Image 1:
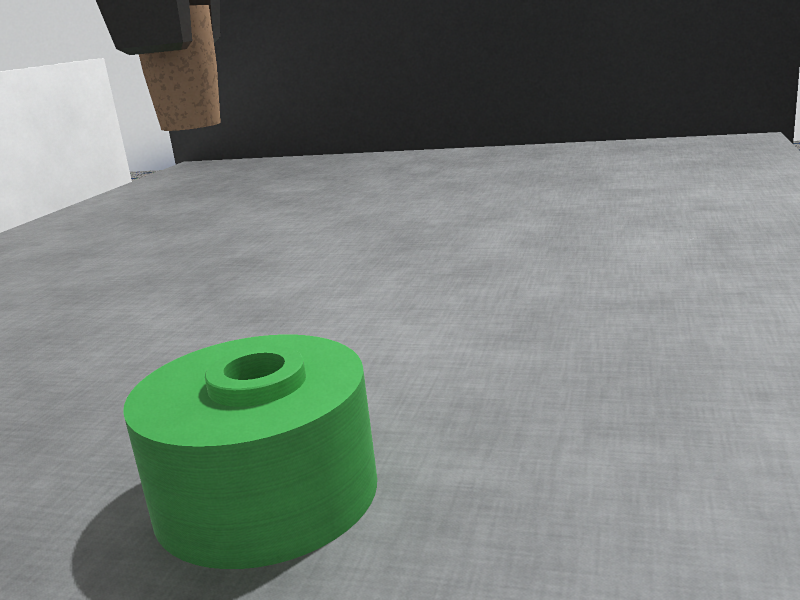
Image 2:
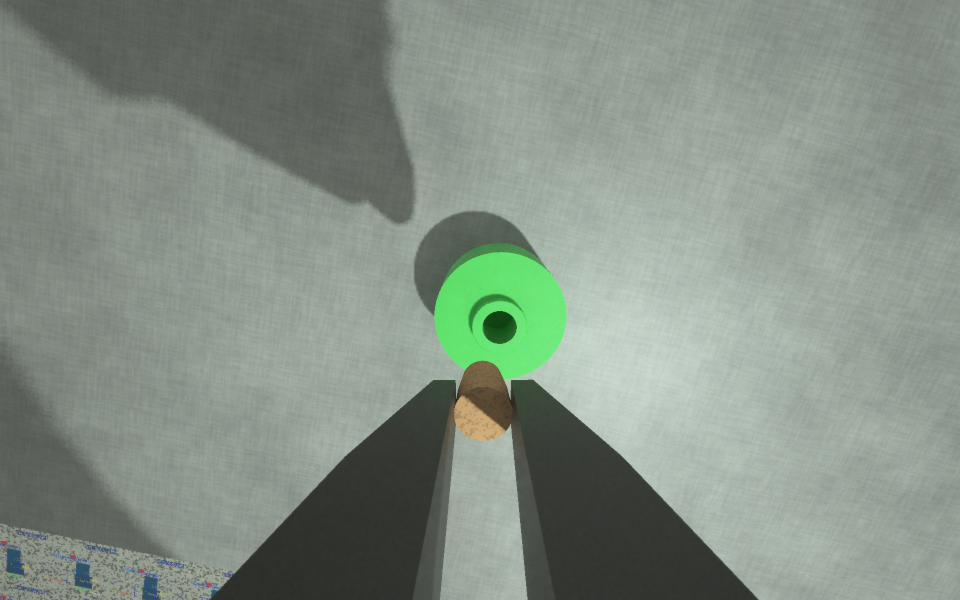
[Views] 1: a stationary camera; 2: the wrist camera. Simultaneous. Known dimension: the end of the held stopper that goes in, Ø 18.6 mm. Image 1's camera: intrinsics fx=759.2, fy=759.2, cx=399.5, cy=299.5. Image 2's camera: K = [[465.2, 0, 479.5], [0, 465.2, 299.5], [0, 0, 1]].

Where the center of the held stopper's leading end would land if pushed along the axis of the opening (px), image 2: (482, 323)
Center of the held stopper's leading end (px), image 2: (482, 378)
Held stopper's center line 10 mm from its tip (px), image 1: (183, 87)

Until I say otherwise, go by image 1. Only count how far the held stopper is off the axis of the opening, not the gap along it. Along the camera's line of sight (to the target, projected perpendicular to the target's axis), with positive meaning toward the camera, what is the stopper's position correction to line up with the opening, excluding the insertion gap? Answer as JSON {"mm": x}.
{"mm": -8.4}

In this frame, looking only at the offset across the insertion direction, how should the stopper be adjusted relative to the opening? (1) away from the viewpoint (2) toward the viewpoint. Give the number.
1

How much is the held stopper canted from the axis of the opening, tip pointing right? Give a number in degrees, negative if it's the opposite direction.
0
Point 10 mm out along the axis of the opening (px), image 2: (500, 333)
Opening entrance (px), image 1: (254, 365)
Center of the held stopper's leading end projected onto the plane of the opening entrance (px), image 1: (240, 380)
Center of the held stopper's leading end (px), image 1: (191, 126)
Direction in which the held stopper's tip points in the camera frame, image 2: [-0.01, -0.24, 0.97]
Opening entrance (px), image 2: (499, 327)
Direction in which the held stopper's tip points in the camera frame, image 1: [0.10, 0.94, 0.34]
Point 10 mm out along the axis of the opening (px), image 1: (248, 336)

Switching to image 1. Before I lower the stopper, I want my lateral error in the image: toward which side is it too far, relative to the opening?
The left.

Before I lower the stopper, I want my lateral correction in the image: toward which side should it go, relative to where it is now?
The right.
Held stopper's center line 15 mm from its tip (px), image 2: (482, 395)
